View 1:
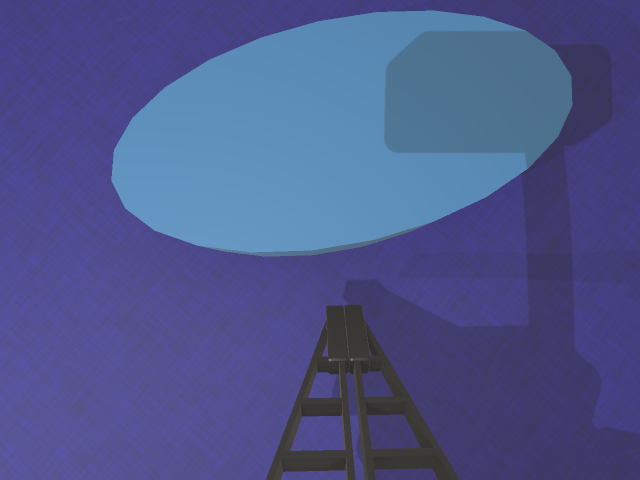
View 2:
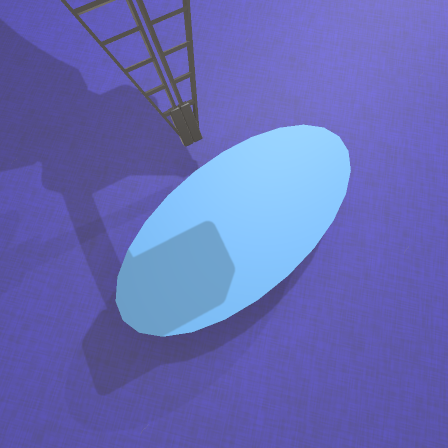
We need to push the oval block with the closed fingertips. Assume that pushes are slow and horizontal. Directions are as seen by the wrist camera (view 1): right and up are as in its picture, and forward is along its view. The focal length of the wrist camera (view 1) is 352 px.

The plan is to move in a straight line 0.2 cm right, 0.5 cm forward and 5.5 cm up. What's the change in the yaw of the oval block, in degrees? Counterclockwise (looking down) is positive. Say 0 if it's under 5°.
0

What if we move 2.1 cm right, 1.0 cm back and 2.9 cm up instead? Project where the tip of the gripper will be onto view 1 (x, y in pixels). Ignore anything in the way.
(403, 239)

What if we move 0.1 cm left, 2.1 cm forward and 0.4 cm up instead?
(339, 293)

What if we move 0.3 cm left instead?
(337, 311)
